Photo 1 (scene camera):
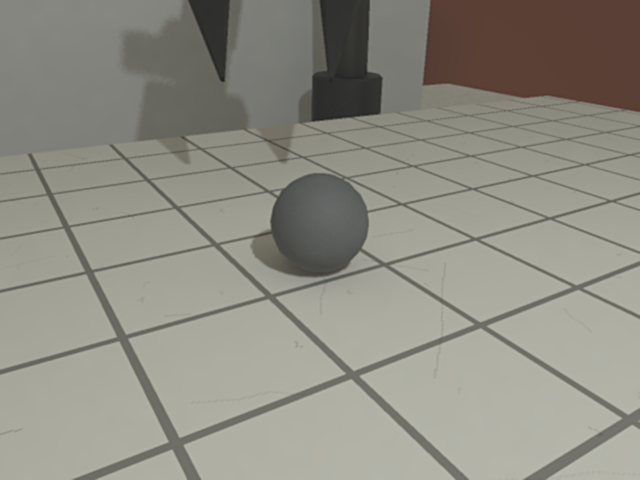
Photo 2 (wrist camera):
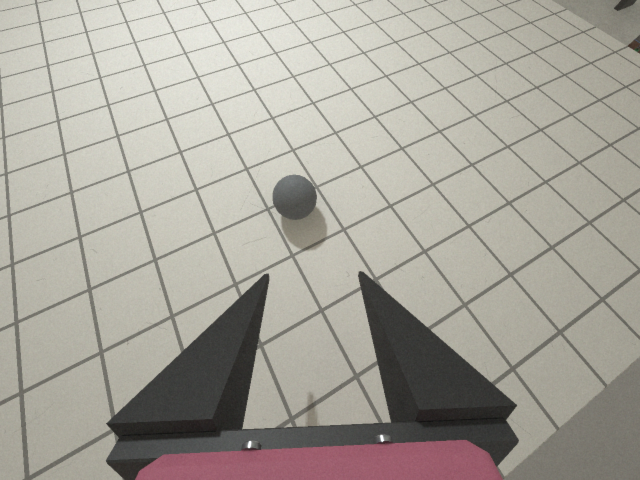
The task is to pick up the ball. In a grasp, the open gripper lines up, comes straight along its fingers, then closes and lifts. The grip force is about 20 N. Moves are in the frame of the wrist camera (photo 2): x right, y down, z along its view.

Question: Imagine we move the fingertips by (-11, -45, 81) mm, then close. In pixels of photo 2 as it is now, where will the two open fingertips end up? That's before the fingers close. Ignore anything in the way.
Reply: (276, 217) and (332, 216)

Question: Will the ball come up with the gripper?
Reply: No
